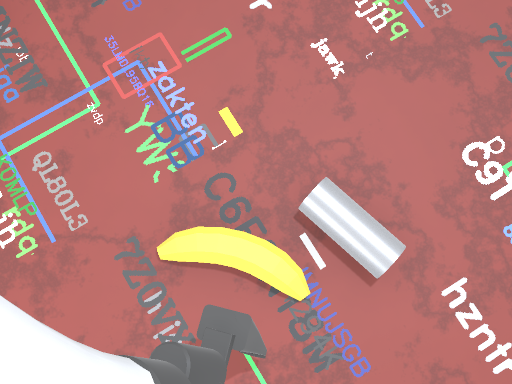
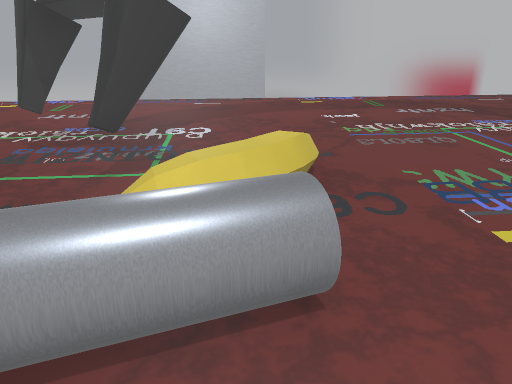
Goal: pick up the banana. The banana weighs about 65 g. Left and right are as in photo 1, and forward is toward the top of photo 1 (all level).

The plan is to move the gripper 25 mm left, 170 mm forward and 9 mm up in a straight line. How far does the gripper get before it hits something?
All the way
